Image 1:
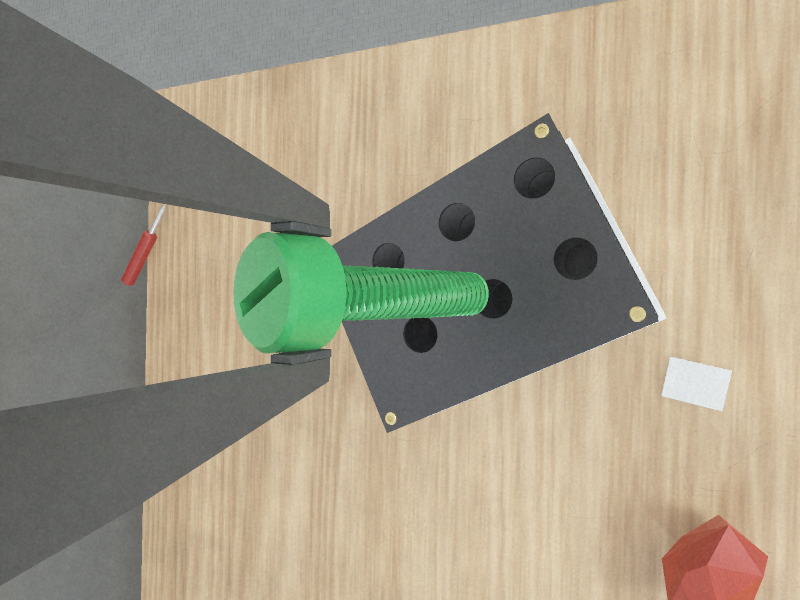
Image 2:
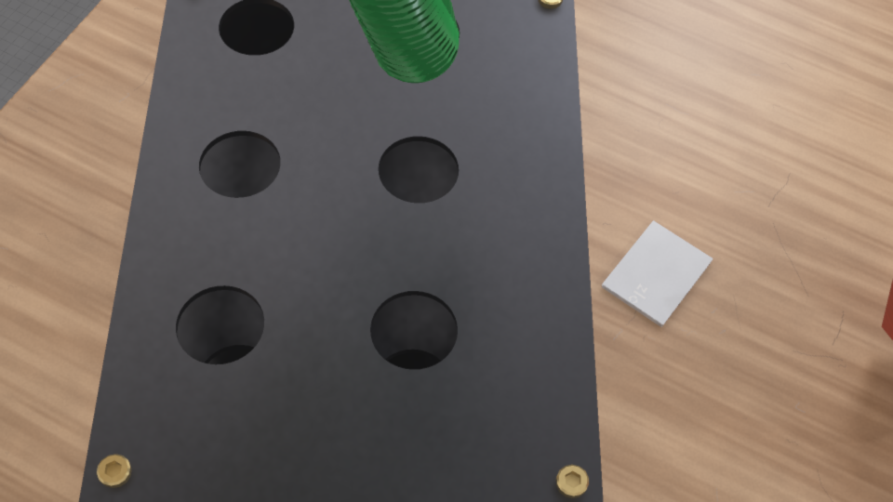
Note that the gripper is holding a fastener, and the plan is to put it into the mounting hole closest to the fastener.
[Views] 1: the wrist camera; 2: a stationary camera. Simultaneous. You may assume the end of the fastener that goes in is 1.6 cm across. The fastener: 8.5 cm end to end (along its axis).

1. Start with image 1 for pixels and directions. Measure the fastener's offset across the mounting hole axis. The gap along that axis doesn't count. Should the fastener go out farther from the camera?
Yes

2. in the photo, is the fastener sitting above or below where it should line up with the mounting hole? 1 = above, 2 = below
1

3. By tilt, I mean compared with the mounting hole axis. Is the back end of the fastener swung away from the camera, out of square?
Yes

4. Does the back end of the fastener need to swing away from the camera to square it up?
No
